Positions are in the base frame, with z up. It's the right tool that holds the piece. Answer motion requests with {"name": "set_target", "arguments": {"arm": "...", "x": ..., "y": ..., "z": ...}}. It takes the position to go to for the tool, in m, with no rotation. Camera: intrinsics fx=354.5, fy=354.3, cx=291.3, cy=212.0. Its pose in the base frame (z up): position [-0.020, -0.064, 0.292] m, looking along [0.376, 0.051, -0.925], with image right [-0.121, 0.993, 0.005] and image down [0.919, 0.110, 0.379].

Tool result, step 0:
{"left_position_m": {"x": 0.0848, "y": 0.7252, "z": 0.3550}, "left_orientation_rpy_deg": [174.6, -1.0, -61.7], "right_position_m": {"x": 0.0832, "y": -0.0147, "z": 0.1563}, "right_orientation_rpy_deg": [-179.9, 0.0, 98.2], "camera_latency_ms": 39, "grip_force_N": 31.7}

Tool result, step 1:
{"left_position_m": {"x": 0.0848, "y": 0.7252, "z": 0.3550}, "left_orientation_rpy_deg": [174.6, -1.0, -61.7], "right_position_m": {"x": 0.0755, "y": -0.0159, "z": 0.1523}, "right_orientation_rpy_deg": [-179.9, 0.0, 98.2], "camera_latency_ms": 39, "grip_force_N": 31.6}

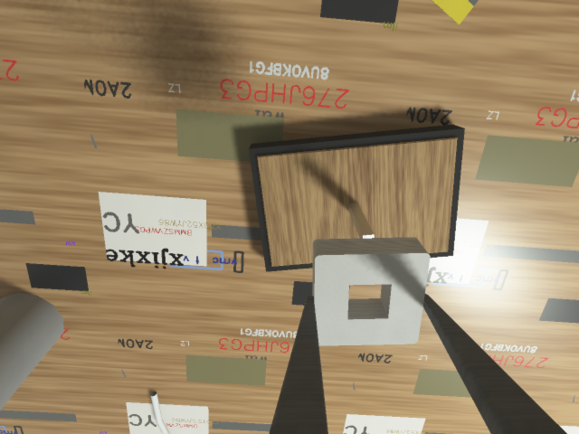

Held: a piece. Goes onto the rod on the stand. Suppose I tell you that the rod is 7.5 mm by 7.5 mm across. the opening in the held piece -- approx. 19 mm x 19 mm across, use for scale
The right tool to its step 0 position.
{"name": "set_target", "arguments": {"arm": "right", "x": 0.0832, "y": -0.0147, "z": 0.1563}}
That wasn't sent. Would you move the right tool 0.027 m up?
{"name": "set_target", "arguments": {"arm": "right", "x": 0.0755, "y": -0.0159, "z": 0.1793}}
